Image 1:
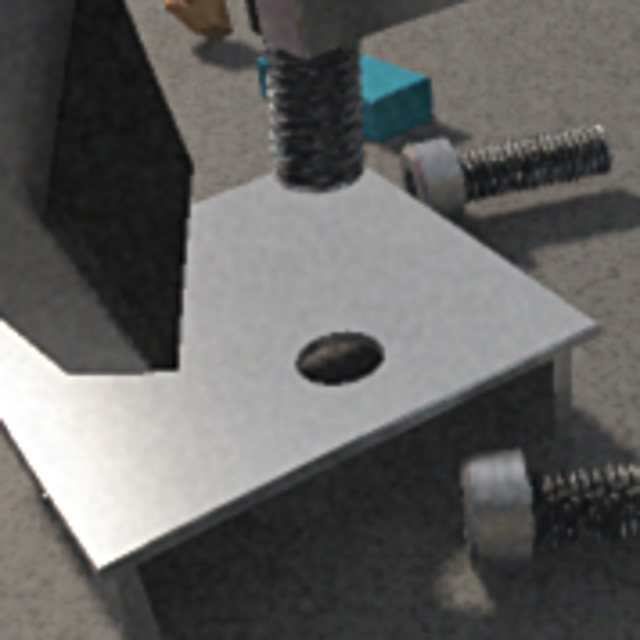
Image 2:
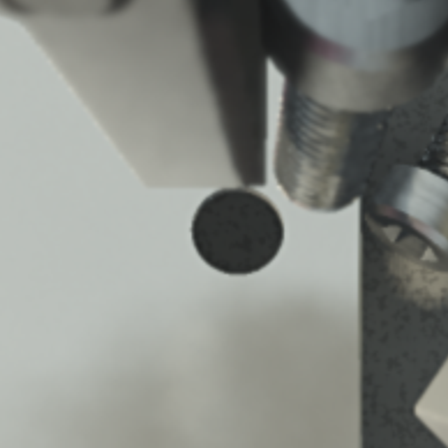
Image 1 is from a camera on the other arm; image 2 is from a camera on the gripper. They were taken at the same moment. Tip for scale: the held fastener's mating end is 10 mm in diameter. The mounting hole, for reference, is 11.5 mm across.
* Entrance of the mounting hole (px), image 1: (340, 357)
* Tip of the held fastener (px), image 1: (319, 172)
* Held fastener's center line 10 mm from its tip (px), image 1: (314, 89)
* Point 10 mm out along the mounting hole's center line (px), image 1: (330, 293)
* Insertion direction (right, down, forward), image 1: [0.04, 0.70, 0.71]
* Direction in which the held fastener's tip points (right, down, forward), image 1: [-0.03, 0.69, 0.72]
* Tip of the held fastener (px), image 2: (321, 168)
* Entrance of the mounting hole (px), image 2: (237, 230)
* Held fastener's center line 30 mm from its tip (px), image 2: (358, 11)
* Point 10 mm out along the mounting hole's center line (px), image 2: (235, 203)
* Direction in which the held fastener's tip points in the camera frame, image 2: [-0.15, 0.25, 0.96]
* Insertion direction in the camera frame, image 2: [-0.09, 0.20, 0.97]
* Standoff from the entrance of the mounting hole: 31.9 mm
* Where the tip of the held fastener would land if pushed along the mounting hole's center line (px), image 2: (311, 260)
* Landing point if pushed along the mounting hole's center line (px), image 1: (352, 404)
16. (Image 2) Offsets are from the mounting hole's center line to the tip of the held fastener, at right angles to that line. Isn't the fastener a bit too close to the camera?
Yes
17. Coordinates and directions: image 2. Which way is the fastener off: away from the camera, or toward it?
toward
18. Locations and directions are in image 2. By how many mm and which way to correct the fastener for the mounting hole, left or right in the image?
9.1 mm left
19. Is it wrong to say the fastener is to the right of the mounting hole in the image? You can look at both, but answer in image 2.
No
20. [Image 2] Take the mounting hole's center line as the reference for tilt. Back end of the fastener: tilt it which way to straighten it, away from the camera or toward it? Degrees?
Toward the camera, 3°
